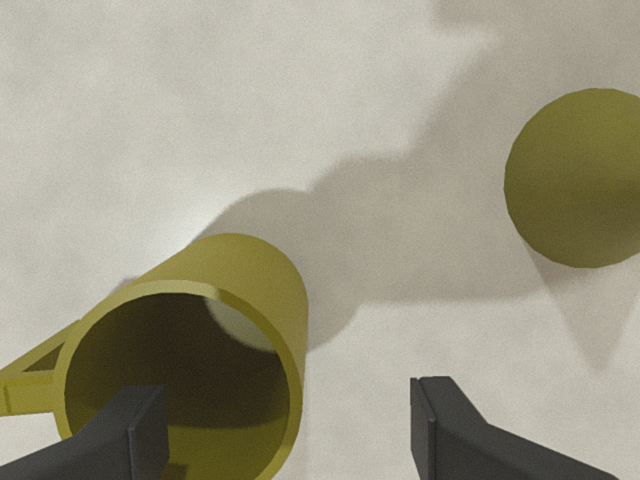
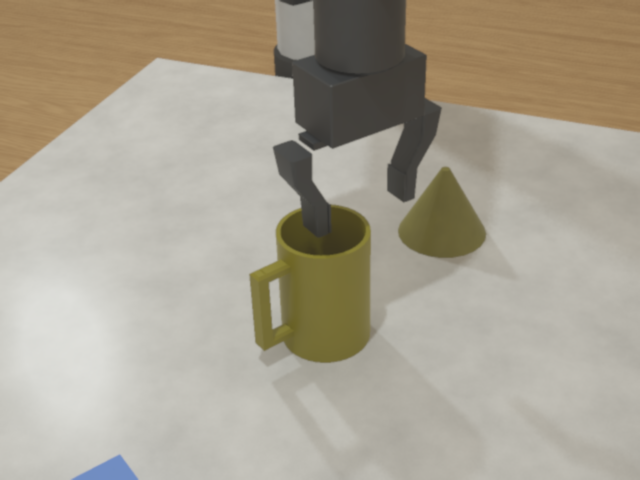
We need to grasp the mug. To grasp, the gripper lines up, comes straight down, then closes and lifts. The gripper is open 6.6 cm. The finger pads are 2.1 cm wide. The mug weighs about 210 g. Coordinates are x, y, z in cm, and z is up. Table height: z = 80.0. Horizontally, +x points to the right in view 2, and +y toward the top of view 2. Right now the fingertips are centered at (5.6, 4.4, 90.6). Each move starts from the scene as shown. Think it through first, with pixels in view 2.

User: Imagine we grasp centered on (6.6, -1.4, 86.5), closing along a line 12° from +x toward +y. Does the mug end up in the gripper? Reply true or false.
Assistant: Open fingertips: (332, 309) and (420, 295)
Their height above the table: 6.5 cm
Way in: clear.
Between the pads: nothing. They close 0.3 cm to the side of it.
Answer: false

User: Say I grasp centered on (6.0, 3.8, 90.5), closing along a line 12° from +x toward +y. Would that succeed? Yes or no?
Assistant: Open fingertips: (322, 222) and (408, 210)
Their height above the table: 10.5 cm
Way in: clear.
Between the pads: nothing. They close 0.5 cm short of it.
Answer: No

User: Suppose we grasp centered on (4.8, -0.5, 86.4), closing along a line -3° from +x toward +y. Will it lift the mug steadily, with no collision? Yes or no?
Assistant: Open fingertips: (306, 295) and (396, 296)
Their height above the table: 6.4 cm
Way in: a finger hits the mug at (303, 253).
Answer: No

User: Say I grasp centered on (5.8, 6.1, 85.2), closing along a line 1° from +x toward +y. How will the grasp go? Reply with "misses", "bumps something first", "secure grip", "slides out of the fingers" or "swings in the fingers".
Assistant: Open fingertips: (320, 256) and (403, 253)
Their height above the table: 5.2 cm
Way in: a finger hits the mug at (318, 206).
Answer: bumps something first

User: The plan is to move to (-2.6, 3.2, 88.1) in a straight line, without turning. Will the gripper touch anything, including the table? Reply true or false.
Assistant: Path of the gripper's tip: (360, 211) to (252, 250)
Height above the table: 10.6 cm to 8.1 cm
After 2.1 cm, a finger hits the mug at (280, 233).
Answer: true
